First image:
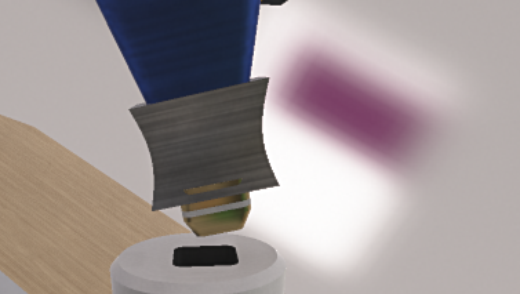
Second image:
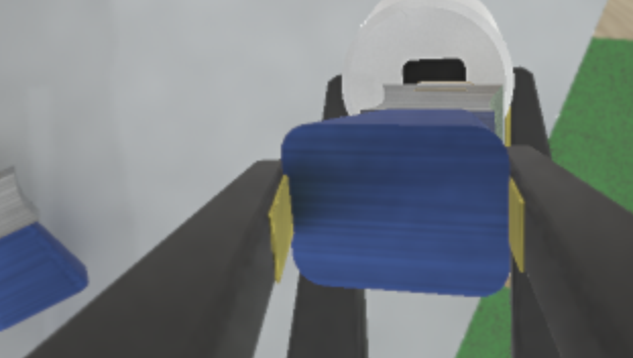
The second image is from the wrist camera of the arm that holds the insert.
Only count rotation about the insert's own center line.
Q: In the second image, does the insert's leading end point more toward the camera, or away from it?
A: Away
